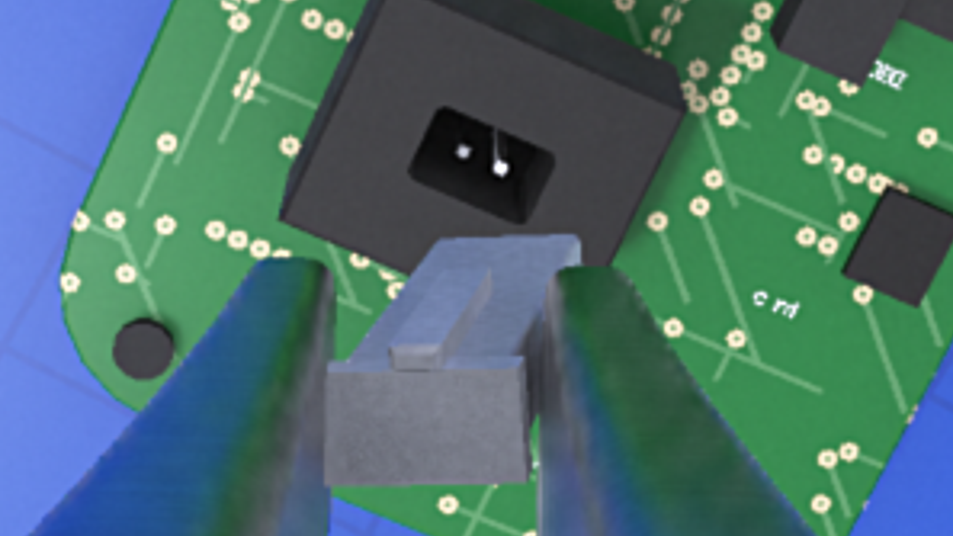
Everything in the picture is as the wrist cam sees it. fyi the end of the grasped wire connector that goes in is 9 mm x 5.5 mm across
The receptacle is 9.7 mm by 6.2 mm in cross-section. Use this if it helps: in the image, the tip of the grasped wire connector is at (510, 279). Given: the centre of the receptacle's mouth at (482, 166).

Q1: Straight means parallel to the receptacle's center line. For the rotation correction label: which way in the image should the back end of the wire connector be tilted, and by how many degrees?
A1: Right, 10°
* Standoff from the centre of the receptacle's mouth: 29 mm
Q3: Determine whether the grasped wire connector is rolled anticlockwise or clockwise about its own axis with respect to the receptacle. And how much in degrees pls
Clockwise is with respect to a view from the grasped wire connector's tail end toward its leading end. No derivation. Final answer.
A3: Anticlockwise, 30 degrees
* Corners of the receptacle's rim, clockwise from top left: (439, 102), (560, 155), (524, 229), (404, 176)
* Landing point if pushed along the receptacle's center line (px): (504, 140)
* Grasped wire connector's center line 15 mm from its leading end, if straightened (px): (514, 373)
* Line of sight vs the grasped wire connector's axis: 18 degrees
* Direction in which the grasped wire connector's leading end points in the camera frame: [0.16, -0.16, 0.97]
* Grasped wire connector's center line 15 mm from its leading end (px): (466, 351)
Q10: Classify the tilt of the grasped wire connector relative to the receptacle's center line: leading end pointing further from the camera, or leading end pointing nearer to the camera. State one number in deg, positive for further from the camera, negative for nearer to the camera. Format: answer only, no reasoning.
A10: 5
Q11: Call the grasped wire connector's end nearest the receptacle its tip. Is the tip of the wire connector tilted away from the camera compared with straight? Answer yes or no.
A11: yes
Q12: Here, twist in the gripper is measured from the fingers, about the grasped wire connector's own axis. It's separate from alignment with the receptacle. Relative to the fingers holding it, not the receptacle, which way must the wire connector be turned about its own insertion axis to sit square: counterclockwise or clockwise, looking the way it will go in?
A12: Clockwise
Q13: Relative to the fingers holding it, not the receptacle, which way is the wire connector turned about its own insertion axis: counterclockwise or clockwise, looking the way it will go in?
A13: Counterclockwise
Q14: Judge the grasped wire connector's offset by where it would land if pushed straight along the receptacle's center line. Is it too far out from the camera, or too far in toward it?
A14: Too far in toward the camera, 2 mm.
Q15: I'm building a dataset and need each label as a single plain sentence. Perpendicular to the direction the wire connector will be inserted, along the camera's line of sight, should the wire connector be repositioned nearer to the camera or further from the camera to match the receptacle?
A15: It should be repositioned further from the camera.
